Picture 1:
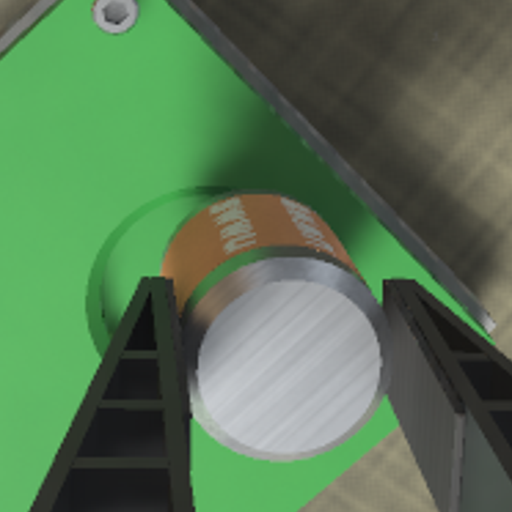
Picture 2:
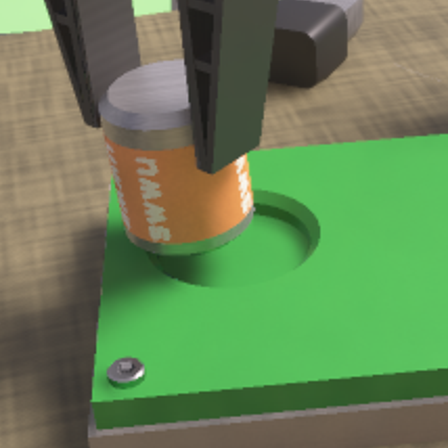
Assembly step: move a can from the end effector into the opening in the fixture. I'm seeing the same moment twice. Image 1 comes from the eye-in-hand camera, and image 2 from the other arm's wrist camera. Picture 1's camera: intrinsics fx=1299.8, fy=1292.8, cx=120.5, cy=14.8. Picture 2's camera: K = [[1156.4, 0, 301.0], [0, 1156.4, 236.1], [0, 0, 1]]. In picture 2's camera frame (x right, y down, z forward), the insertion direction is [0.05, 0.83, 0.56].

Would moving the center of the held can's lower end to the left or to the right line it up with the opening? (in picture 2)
Right

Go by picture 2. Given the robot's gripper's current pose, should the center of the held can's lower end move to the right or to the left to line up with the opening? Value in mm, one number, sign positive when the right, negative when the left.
7.7

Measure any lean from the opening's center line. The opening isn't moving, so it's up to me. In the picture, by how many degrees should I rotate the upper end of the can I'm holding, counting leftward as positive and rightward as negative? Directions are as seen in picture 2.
-3°

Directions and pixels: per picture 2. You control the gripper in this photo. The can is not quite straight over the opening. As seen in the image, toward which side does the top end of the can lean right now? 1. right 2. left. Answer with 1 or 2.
2

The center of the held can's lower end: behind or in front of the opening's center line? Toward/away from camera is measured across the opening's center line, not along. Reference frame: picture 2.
In front

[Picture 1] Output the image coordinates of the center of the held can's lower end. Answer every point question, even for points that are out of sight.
(248, 272)

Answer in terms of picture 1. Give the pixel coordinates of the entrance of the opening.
(209, 303)

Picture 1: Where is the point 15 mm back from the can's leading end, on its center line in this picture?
(267, 316)

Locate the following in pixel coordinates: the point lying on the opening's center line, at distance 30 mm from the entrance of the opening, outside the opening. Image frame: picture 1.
(231, 411)

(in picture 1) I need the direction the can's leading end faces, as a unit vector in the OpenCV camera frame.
[-0.05, -0.16, 0.98]

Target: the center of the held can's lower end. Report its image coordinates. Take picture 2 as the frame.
(191, 225)

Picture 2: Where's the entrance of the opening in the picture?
(232, 235)

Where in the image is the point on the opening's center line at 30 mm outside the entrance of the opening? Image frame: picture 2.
(219, 95)

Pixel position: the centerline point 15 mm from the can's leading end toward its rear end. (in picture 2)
(178, 157)

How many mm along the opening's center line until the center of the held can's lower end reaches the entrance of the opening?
3.6 mm

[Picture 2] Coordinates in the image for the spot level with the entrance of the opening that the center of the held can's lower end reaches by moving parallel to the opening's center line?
(193, 241)

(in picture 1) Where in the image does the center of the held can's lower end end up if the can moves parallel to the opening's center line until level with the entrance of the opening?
(245, 261)
